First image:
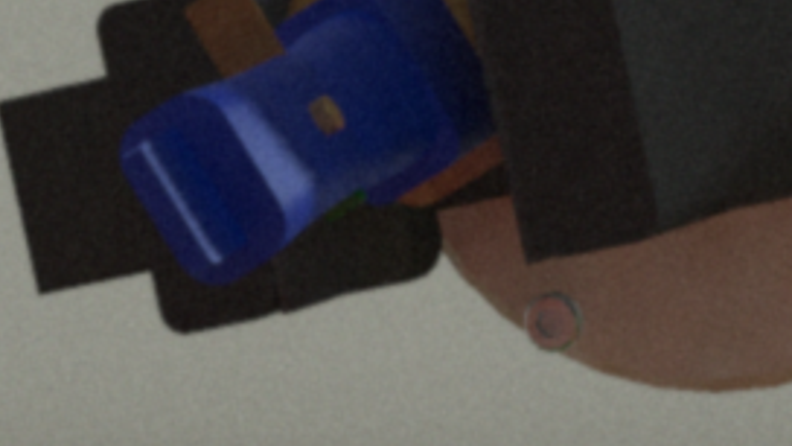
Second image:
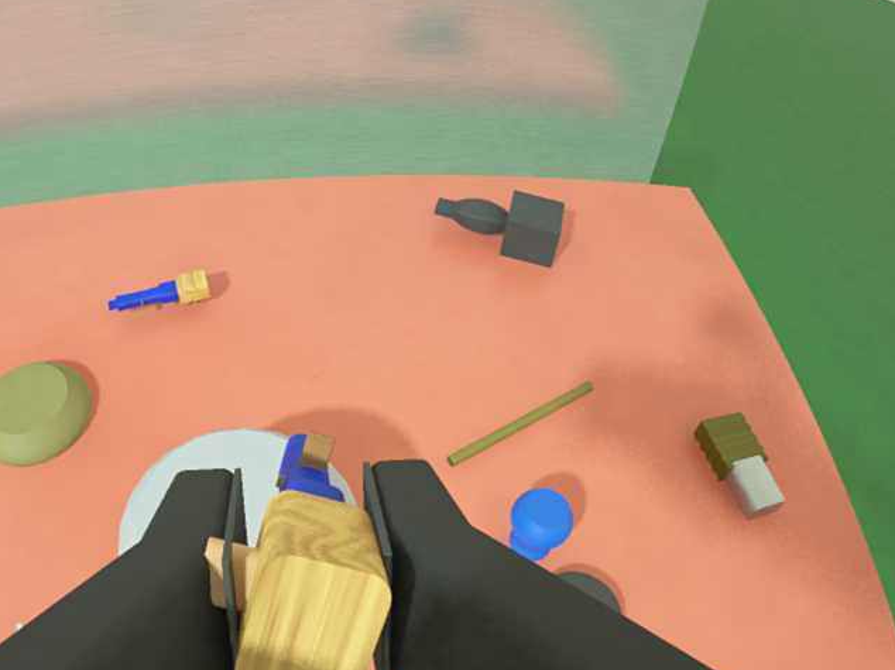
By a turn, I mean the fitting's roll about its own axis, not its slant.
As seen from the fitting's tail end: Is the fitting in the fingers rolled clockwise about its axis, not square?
Yes
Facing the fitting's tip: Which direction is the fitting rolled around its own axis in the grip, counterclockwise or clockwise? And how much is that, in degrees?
18.1° counterclockwise
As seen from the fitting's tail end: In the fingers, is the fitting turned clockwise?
Yes
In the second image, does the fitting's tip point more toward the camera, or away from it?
Away
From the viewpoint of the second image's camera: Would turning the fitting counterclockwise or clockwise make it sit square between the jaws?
Counterclockwise
